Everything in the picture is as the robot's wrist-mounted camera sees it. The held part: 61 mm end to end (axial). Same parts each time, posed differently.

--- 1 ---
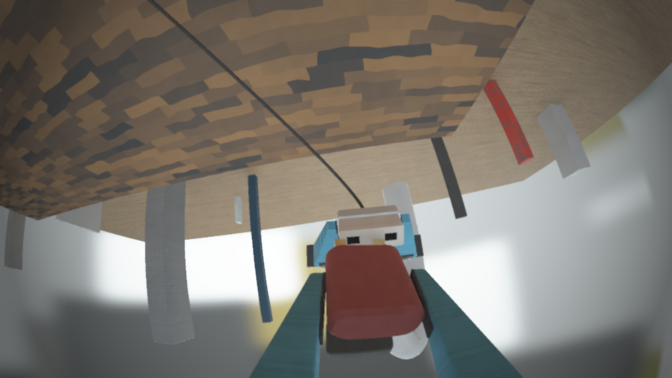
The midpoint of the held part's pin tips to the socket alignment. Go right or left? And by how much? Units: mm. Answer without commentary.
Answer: Right, 8 mm
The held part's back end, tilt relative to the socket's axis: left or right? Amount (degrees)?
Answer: Right, 3°
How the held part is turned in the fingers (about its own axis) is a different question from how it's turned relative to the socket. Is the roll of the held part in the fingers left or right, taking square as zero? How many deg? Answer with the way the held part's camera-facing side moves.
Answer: Right, 4°
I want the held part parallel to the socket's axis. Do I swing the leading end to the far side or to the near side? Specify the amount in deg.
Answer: Far side, 4°
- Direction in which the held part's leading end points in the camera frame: [-0.06, -0.37, 0.93]

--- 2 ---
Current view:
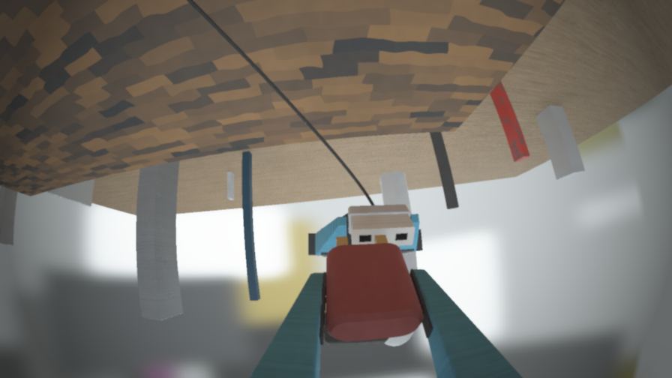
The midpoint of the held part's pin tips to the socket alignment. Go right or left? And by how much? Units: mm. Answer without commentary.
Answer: Right, 13 mm
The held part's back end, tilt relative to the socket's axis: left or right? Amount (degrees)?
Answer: Right, 1°
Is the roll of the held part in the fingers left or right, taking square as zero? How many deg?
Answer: 0°
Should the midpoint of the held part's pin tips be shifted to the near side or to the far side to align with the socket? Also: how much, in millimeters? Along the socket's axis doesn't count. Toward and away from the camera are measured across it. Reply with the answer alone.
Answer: Far side, 6 mm
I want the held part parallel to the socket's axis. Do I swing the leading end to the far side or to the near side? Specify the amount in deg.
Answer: Far side, 3°
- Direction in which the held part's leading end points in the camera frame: [-0.04, -0.43, 0.90]

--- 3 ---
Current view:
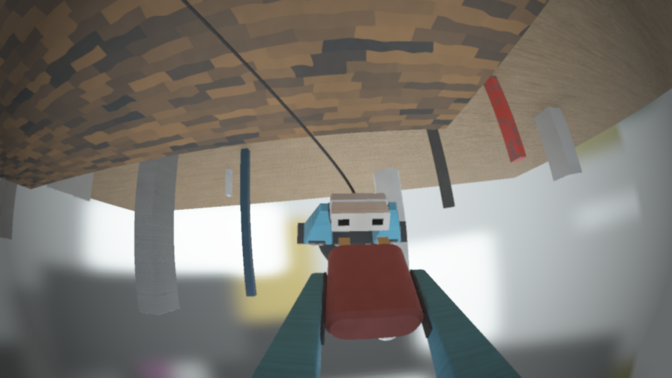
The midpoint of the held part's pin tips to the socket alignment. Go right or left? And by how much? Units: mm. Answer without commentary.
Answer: 0 mm
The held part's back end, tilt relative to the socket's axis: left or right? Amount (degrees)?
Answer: 0°
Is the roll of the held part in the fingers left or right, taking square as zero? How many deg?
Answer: 0°
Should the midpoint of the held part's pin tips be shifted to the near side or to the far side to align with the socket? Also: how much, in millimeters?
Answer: 0 mm
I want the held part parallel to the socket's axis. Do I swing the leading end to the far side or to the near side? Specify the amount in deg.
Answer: 0°
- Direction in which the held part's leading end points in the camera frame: [-0.01, -0.40, 0.92]

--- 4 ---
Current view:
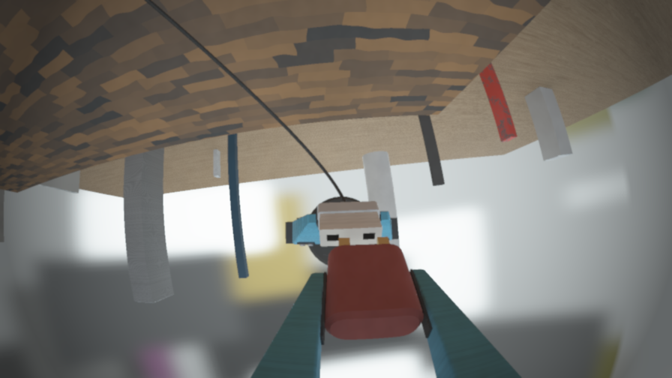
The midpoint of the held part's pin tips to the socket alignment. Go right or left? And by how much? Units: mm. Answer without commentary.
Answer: Left, 7 mm
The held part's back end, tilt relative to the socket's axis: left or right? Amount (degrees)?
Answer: Left, 2°
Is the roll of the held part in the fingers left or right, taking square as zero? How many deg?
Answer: 0°
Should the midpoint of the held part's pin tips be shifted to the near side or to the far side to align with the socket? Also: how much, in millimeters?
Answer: Far side, 3 mm
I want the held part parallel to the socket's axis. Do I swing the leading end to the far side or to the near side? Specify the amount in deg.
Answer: Near side, 6°
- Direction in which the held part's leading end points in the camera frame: [-0.01, -0.40, 0.92]

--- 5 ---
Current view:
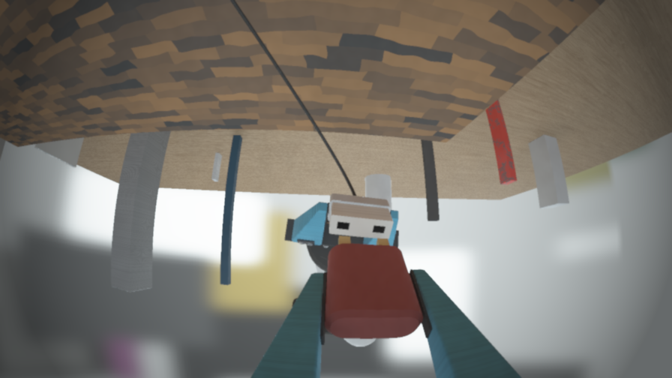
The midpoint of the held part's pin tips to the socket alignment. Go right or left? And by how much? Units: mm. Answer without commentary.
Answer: 0 mm
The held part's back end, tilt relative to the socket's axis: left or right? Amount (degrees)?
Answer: 0°
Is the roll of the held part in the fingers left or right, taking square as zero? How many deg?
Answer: Right, 6°
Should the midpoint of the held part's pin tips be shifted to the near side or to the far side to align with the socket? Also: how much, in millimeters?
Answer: Near side, 2 mm
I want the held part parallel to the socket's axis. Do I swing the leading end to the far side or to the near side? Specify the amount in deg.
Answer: 0°
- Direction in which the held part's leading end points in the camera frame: [-0.01, -0.40, 0.92]

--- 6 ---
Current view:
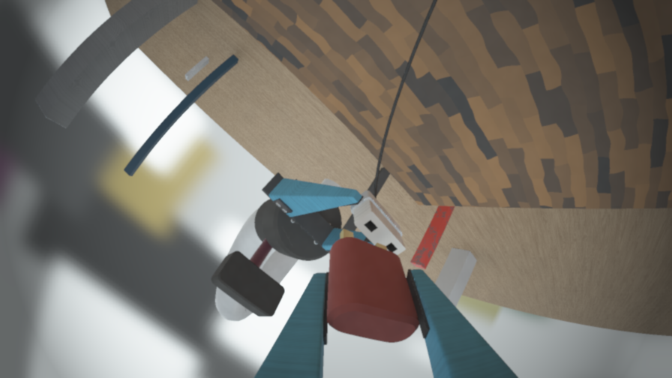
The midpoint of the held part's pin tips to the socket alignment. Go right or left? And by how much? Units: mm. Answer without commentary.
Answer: Right, 11 mm
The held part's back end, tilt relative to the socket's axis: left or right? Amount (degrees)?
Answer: 0°
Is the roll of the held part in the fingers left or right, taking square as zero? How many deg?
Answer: Right, 27°
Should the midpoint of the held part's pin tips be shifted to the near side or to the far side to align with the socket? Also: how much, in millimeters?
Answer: Far side, 7 mm
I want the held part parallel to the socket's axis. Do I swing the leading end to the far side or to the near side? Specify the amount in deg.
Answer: 0°
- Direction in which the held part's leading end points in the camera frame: [-0.01, -0.40, 0.92]
